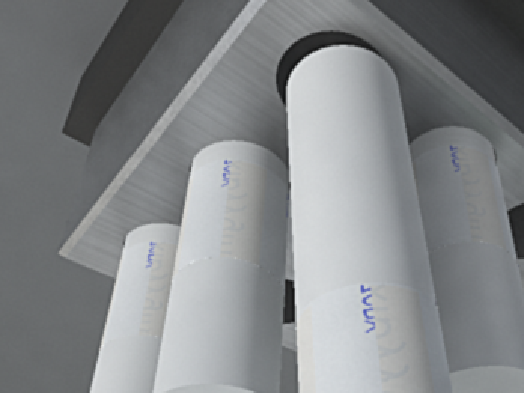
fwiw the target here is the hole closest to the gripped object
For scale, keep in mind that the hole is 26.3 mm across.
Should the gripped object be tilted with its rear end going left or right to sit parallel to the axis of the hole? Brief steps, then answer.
Leading end at (342, 91)
50 mm back along its center line: (361, 266)
If it were straight, that would be at (345, 258)
The difference has a component of 16.1 px right
At about 5.32 px/mm, that's 16.1 / 5.32 = 3.0 mm
Its rear end leans asin(3.0 / 50) = 3° that way, so its leading end points left
Answer: Left
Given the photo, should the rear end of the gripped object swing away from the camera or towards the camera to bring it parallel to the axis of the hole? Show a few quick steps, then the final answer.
If it were straight, the gripped object would be seen about 36° from end-on
It's seen about 39° from end-on
Its rear end leans 39 - 36 = 3° away from the camera, so its leading end points towards the camera
Answer: Towards
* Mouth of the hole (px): (333, 83)
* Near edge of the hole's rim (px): (332, 30)
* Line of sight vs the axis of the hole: 35°
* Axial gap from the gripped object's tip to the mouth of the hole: 2.3 mm
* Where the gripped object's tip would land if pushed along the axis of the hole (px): (342, 85)
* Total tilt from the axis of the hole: 4°
